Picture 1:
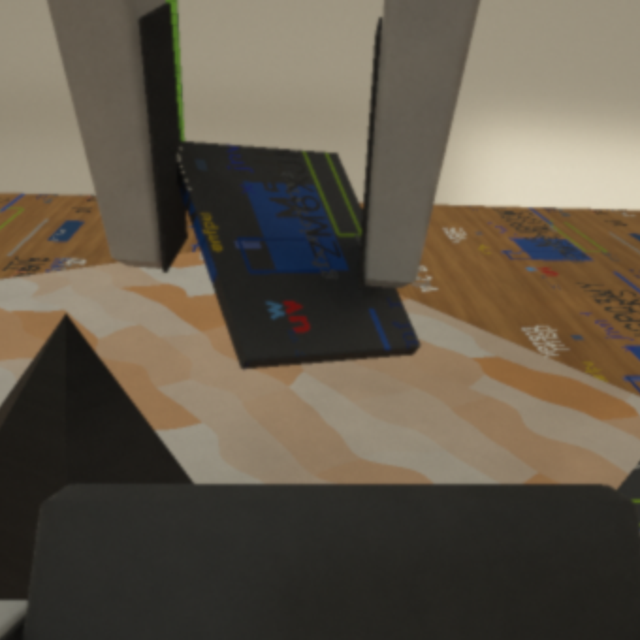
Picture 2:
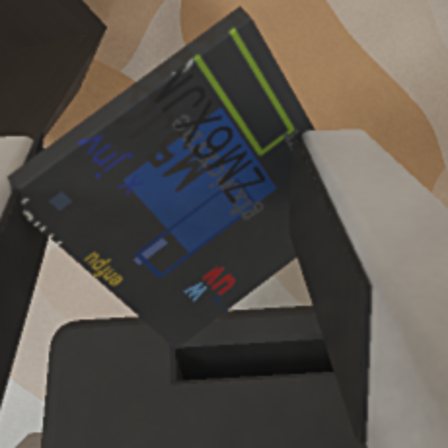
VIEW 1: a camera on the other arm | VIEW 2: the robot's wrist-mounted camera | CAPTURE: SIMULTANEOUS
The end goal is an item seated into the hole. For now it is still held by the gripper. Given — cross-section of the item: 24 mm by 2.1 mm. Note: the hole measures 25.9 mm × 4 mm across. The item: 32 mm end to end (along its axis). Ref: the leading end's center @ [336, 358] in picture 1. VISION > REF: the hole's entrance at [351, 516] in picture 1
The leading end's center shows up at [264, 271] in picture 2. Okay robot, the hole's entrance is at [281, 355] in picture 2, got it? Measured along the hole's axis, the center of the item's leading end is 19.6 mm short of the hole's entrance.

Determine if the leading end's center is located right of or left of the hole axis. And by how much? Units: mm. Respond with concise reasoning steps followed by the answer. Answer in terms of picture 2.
Leading end at [264, 271], hole at [281, 355]
Gap along the axis ≈ 19.6 mm
Pushed straight in, it lands at [267, 347]
Its miss has a component of 14.0 px left
Scale that way ≈ 8.27 px/mm
Offset = 14.0 / 8.27 = 1.7 mm
Final answer: left, 1.7 mm

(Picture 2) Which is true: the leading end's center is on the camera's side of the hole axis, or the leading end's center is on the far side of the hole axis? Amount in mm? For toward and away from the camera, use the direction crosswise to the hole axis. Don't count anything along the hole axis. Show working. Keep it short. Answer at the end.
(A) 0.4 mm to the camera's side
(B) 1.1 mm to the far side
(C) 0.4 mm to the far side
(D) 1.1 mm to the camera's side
Picture 2: leading end at [264, 271], hole at [281, 355]
Picture 1: leading end at [336, 358], hole at [351, 516]
Let g be the gap along the axis, d the offset away from picture 2's camera, and s the offset to the right in picture 2
s ≈ -1.7 mm
In picture 2 it looks 8.0 mm out along the axis: 0.36 g + 0.93 d + 0.02 s = 8.0
In picture 1 it looks 18.6 mm out along the axis: 0.97 g - 0.25 d + 0.02 s = 18.6
Solving: g = 19.5 mm, d = 1.1 mm
Final answer: B

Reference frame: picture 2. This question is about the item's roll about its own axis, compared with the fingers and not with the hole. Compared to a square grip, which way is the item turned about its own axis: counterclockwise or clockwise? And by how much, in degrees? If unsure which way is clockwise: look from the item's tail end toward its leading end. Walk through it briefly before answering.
Across its leading end, its midline runs from [172, 342] to [354, 203]
Square in the fingers, that would run from [161, 296] to [375, 245]
So it's rolled about 26° counterclockwise
Final answer: counterclockwise, 26°

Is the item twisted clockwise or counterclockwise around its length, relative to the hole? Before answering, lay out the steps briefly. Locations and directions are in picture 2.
Across its leading end, its midline runs from [172, 342] to [354, 203]
Matched to the hole, that would run from [161, 296] to [376, 245]
So it's rolled about 26° counterclockwise
Final answer: counterclockwise
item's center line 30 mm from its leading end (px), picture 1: [260, 163]
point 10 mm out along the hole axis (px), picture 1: [351, 430]
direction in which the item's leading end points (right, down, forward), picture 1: [0.33, 0.89, -0.32]
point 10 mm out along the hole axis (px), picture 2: [281, 320]
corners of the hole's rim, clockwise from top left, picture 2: [175, 345], [385, 332], [392, 366], [175, 379]
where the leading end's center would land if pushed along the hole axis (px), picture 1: [336, 519]
